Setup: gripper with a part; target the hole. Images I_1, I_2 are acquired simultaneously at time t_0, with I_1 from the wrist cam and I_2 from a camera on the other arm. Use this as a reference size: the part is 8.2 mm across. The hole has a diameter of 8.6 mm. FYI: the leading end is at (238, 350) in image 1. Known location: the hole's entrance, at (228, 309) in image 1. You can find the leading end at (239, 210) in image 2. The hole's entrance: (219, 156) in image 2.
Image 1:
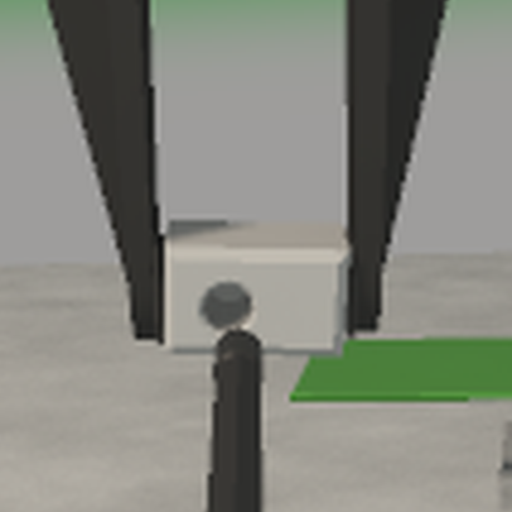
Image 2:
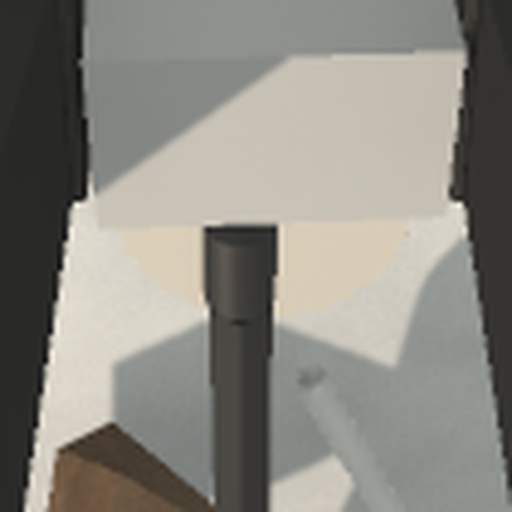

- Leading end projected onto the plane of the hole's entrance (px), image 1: (239, 330)
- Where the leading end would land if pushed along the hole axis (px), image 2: (238, 129)

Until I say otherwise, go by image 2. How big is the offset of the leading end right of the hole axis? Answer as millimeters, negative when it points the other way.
2
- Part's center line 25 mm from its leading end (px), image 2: (240, 356)
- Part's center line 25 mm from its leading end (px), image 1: (237, 399)

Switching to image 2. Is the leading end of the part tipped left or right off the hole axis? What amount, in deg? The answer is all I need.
0 degrees

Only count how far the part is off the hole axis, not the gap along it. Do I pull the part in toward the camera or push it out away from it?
Pull it in toward the camera, 4 mm.
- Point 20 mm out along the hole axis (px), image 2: (221, 287)
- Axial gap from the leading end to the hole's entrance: 12 mm

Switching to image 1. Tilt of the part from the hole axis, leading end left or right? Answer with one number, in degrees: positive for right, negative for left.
0

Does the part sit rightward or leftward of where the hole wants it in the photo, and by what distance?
Rightward, 2 mm

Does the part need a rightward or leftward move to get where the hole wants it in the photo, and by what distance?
Leftward, 2 mm
